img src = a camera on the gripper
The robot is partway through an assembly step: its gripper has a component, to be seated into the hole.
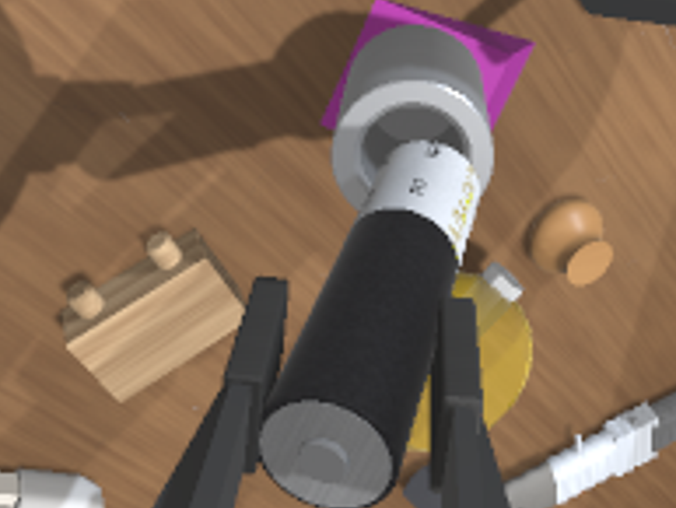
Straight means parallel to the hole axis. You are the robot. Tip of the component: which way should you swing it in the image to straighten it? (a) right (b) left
b
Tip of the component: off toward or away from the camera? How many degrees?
Toward, 7°
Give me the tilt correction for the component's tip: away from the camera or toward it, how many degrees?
Away from the camera, 7°
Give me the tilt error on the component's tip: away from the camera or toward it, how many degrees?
Toward the camera, 7°
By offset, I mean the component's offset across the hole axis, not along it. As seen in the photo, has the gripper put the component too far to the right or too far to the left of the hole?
It has put it too far to the right.
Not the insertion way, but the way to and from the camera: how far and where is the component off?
3.7 mm too far from the camera
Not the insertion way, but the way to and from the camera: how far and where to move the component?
3.7 mm closer to the camera
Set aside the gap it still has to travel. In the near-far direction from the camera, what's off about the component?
It's too far from the camera.
